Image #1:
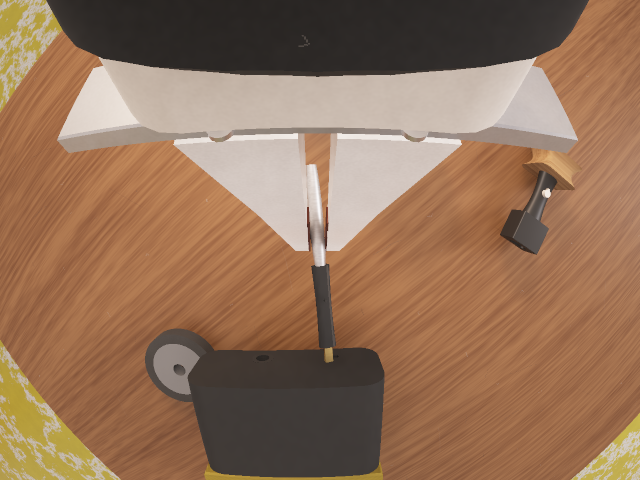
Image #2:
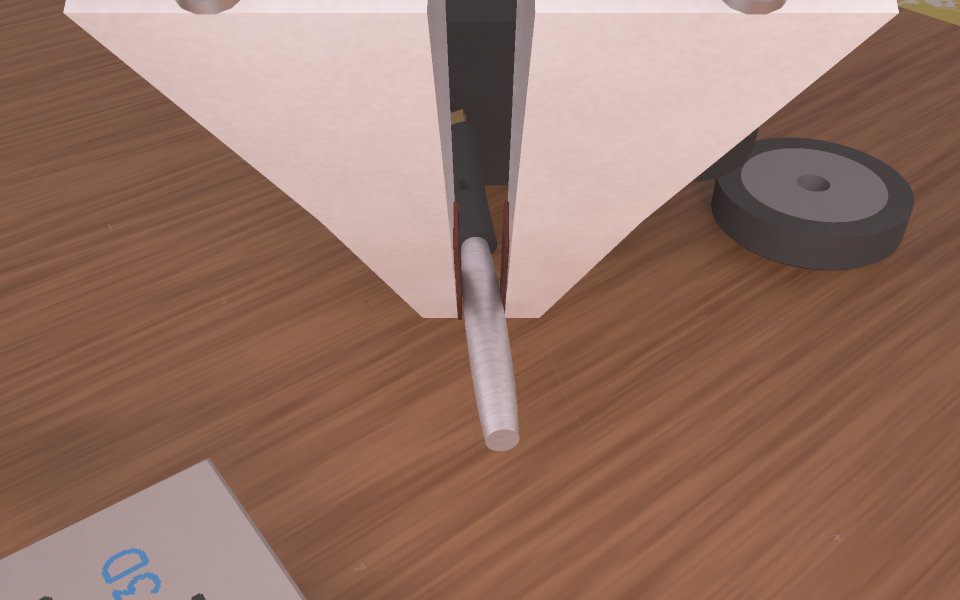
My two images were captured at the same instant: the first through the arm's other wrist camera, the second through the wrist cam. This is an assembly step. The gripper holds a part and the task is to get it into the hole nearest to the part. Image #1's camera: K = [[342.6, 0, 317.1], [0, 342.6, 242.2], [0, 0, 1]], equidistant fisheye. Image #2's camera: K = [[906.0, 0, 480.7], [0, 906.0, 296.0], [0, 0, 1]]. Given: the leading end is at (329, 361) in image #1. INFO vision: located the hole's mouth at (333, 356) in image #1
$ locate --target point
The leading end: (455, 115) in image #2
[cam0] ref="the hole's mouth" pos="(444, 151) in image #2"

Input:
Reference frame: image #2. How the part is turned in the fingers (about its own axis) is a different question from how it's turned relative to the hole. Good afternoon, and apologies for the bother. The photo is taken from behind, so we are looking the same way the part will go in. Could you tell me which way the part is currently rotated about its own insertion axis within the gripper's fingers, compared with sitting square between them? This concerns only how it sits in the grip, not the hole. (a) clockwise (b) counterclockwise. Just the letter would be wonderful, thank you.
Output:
b

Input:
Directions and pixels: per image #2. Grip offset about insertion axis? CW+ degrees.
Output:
-17°

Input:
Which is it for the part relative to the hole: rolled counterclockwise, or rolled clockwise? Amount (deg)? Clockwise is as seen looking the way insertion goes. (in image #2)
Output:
17° counterclockwise

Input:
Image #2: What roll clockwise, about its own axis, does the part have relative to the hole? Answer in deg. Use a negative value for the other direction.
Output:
-17

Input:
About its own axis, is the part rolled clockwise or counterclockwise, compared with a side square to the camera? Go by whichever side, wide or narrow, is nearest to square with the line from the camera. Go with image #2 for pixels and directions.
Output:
Counterclockwise

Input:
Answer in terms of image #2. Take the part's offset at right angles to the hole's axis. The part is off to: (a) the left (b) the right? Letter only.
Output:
b

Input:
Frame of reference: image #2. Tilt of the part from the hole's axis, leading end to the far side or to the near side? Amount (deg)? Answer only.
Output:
2° to the near side

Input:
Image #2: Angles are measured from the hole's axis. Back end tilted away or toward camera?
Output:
away

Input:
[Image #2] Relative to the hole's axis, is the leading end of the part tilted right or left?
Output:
Left

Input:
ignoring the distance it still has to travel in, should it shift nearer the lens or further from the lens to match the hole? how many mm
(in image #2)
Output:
further from the lens, 9.7 mm

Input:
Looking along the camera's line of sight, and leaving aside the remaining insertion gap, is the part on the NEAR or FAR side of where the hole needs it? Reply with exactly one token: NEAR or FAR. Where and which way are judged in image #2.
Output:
NEAR
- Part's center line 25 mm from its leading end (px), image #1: (324, 309)
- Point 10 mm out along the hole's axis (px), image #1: (333, 337)
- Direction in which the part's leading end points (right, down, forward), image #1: [0.09, 0.99, 0.11]
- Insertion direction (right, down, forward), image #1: [0.04, 0.99, 0.14]
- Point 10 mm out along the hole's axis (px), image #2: (444, 175)
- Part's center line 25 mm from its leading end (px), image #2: (465, 183)
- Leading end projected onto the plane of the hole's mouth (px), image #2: (455, 109)
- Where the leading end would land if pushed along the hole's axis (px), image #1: (329, 366)

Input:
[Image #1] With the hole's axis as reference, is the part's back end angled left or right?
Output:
Left

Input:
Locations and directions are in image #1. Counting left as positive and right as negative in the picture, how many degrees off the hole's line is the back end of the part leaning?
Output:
3°
